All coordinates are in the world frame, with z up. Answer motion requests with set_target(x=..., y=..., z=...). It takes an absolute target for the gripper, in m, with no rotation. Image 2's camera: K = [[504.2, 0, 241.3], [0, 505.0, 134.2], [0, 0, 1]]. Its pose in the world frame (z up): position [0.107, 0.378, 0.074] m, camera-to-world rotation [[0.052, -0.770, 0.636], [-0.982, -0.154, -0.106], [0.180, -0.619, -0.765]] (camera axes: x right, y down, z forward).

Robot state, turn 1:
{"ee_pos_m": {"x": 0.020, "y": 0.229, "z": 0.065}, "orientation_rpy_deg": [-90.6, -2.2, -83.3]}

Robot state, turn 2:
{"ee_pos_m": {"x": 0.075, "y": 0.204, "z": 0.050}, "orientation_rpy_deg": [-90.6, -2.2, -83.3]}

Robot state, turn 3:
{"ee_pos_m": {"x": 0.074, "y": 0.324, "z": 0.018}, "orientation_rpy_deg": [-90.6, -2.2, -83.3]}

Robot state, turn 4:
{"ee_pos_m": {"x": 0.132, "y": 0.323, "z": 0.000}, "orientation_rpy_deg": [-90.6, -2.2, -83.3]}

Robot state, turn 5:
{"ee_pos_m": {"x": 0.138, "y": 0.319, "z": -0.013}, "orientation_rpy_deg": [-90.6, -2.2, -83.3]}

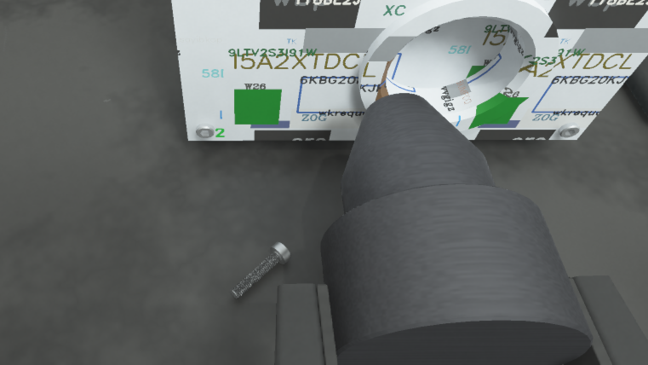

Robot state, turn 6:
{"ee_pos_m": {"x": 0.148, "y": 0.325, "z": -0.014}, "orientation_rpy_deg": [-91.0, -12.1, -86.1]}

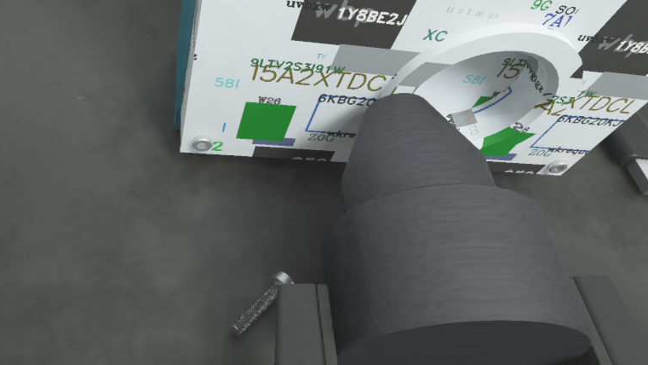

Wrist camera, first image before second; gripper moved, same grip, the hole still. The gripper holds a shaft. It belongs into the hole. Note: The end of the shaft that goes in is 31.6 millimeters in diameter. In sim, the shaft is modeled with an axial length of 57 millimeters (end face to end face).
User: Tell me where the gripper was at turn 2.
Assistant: {"x": 0.075, "y": 0.204, "z": 0.050}
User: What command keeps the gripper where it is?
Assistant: set_target(x=0.148, y=0.325, z=-0.014)
